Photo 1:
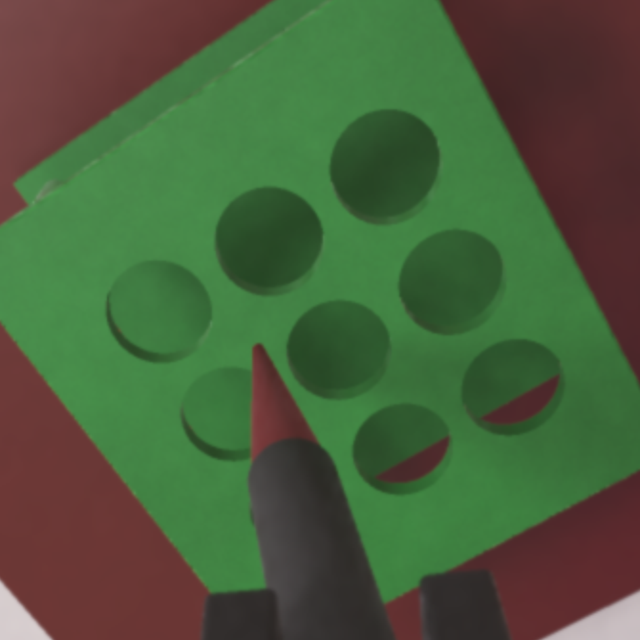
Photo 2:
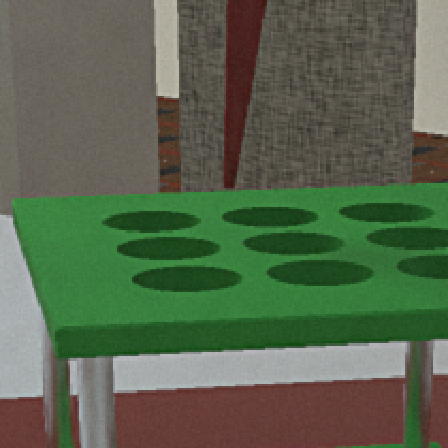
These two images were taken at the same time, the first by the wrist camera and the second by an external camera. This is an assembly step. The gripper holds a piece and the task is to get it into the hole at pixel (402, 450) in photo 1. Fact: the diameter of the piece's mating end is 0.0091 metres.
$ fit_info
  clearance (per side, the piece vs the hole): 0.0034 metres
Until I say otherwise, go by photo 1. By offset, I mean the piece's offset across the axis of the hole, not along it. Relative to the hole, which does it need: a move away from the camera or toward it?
away
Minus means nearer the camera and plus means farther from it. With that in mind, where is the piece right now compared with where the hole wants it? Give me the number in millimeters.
-22 mm
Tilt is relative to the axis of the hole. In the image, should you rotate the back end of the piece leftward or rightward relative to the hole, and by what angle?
Leftward, 6°
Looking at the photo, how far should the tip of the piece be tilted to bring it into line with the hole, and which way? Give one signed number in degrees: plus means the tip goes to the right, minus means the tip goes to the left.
6°
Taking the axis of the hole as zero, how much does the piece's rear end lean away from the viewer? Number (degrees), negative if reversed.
-3
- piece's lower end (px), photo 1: [258, 349]
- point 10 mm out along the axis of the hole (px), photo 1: [408, 478]
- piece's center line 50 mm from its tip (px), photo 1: [294, 486]
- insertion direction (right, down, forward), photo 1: [0.00, -0.50, 0.86]
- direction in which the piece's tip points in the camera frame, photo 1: [-0.09, -0.45, 0.89]
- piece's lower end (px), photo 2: [228, 187]
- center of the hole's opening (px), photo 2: [320, 272]
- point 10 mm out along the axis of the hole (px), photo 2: [321, 201]
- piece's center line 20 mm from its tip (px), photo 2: [241, 50]
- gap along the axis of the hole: 7 mm
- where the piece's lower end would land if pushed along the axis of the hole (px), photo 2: [229, 232]
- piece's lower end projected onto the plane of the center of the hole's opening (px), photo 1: [259, 332]
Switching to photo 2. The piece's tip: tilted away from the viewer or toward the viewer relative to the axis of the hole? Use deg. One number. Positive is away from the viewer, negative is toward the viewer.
-1
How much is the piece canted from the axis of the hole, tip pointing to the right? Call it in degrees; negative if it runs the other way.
-6
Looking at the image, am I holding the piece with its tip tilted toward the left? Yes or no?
Yes
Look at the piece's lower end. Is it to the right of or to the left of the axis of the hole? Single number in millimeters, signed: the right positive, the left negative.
-14
